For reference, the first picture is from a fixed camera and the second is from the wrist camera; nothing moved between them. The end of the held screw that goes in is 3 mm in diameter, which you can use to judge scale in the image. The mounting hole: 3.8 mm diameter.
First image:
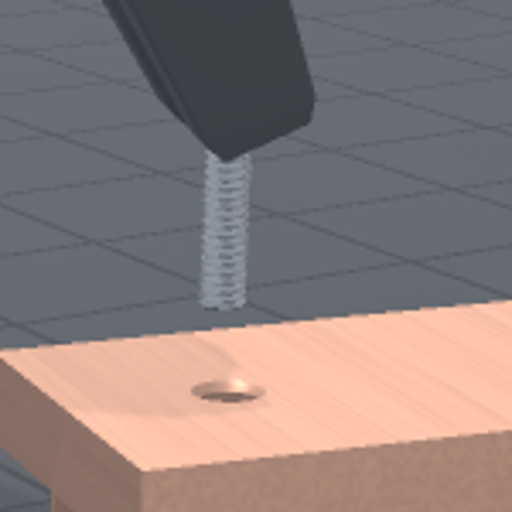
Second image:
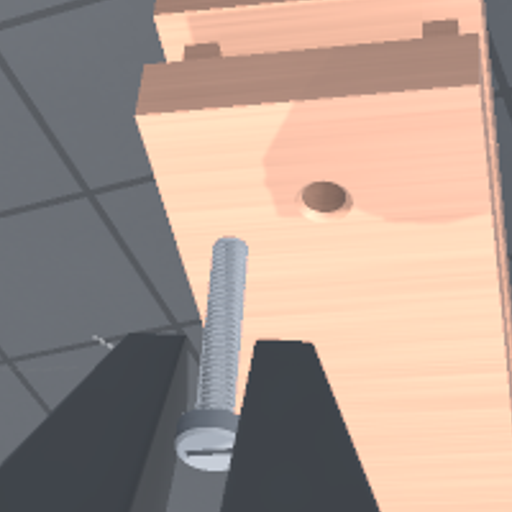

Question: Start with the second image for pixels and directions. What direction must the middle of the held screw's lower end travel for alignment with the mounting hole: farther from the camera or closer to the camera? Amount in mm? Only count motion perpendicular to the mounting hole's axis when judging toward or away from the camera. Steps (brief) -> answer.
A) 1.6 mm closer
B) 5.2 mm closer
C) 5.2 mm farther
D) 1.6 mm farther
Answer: The second image: tip at [230, 247], mounting hole at [323, 202]
The first image: tip at [222, 305], mounting hole at [228, 391]
Let g be the gap along the axis, d the offset away from the second image's camera, and s the offset to the right in the second image
s ≈ -7.3 mm
In the second image it looks 4.2 mm out along the axis: 0.71 g + 0.7 d + 0.03 s = 4.2
In the first image it looks -0.5 mm across the axis (right is positive): 0.99 d - 0.15 s = -0.5
Solving: g = 7.8 mm, d = -1.6 mm
Answer: D
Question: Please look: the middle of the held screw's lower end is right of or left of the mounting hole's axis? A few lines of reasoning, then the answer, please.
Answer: Tip at [230, 247], mounting hole at [323, 202]
Gap along the axis ≈ 7.7 mm
Pushed straight in, it lands at [239, 180]
Its miss has a component of 86.5 px left
Scale that way ≈ 11.81 px/mm
Offset = 86.5 / 11.81 = 7.3 mm
Answer: left
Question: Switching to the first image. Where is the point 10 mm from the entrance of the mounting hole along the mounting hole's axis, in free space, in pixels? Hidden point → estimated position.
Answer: [229, 241]
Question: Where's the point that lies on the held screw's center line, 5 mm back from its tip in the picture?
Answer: [225, 227]
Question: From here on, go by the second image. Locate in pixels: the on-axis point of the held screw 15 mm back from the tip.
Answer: [216, 397]
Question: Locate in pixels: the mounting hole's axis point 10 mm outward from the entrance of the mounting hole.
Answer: [317, 290]
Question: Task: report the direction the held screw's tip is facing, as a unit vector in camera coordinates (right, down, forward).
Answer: [0.06, -0.82, 0.56]
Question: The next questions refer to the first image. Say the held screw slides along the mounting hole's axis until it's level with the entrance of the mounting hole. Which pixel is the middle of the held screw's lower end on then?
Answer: [220, 425]
